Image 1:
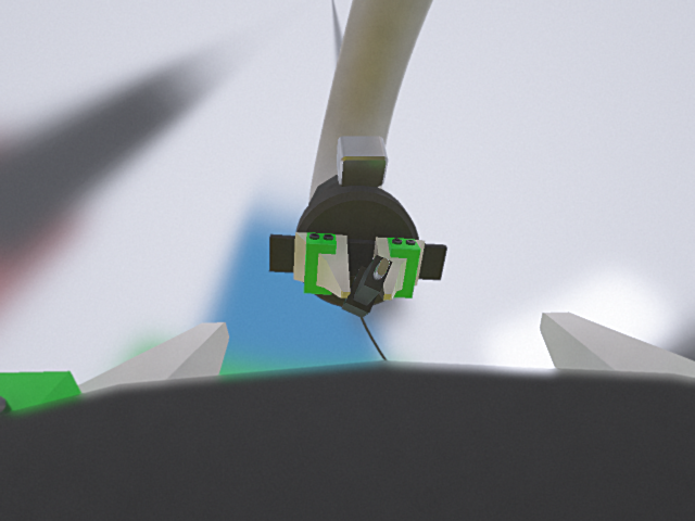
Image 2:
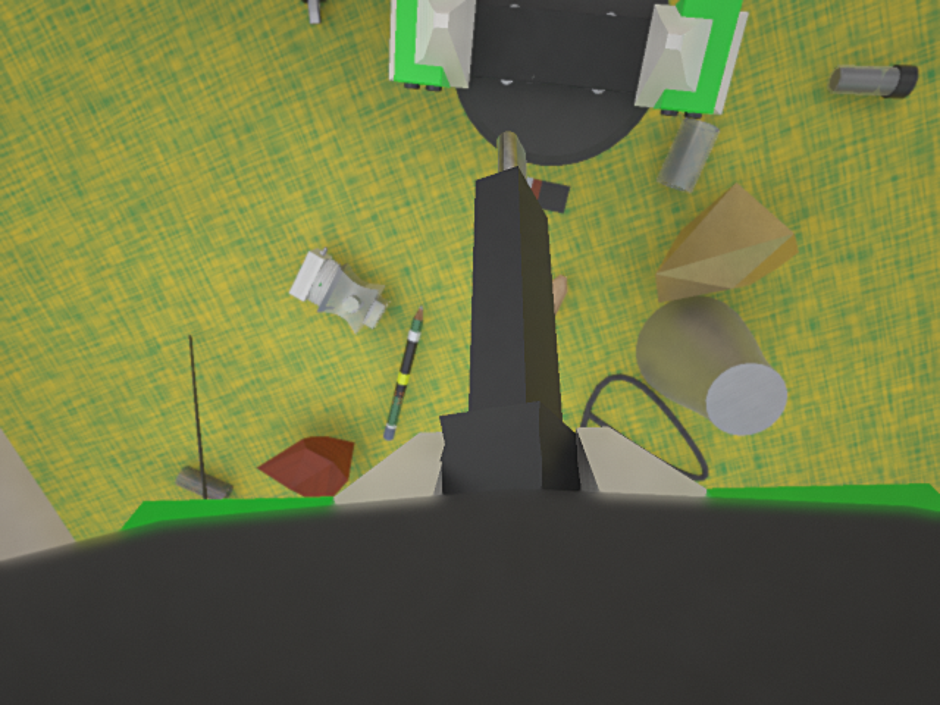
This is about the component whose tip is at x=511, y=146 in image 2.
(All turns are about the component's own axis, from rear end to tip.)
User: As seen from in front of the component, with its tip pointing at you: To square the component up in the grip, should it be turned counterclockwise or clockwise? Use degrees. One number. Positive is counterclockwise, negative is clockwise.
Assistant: 21.8
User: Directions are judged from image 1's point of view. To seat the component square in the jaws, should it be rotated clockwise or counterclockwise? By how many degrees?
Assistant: Counterclockwise, 21.8°
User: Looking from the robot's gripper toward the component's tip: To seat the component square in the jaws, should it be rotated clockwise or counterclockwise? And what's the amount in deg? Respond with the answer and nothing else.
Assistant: Clockwise, 21.8°
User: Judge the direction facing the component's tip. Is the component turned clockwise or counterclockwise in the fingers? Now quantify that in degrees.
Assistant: Clockwise, 21.8°
